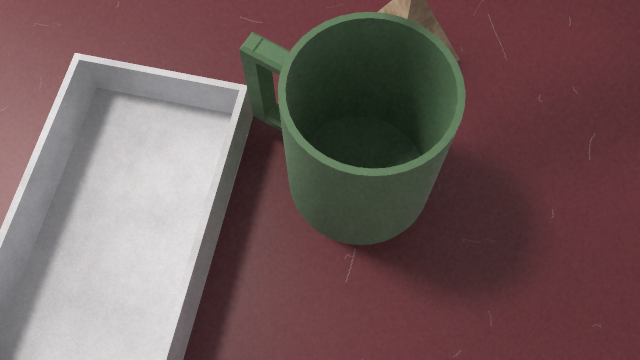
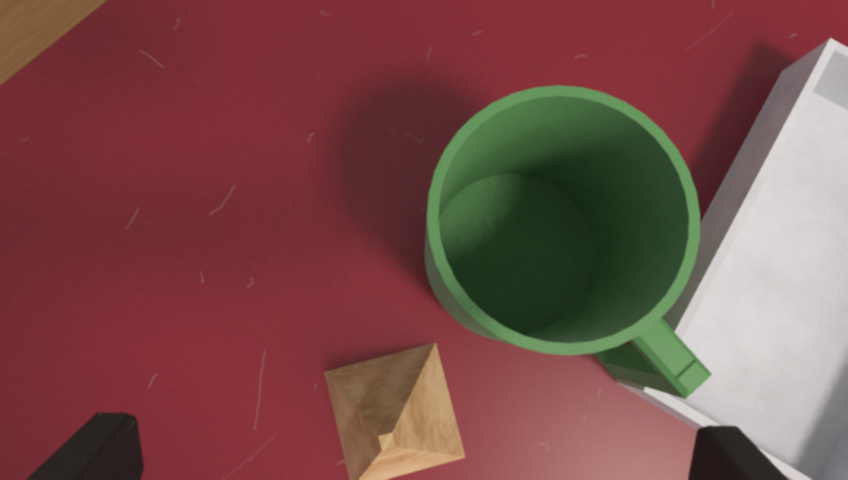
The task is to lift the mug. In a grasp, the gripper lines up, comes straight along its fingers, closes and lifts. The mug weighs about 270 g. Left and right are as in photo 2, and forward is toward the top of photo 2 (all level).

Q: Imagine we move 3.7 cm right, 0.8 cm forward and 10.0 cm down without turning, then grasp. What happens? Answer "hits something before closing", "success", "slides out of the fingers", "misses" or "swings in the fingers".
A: hits something before closing

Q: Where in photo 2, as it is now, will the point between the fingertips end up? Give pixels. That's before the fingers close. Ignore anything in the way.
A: (524, 363)

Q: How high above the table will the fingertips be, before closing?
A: 7.2 cm
